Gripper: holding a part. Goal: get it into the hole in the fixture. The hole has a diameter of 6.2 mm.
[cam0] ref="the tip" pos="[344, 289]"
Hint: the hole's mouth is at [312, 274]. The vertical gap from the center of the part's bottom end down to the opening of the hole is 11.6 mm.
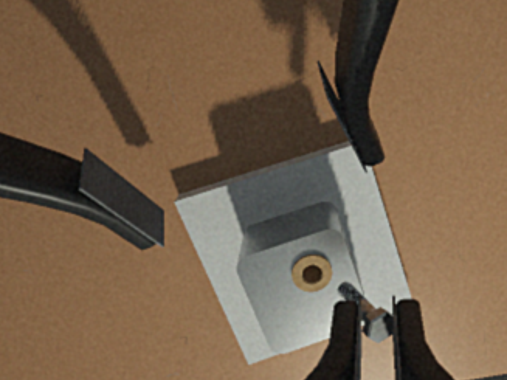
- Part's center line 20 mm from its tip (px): [378, 323]
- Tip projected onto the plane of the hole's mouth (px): [340, 270]
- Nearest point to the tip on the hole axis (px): [313, 293]

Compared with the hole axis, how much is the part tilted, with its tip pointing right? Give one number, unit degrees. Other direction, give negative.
-20

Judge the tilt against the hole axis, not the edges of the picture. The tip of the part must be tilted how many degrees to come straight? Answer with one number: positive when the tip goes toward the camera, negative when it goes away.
-2°

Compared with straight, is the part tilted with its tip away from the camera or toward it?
It's tilted with its tip toward the camera.

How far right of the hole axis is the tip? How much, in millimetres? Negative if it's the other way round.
+8.8
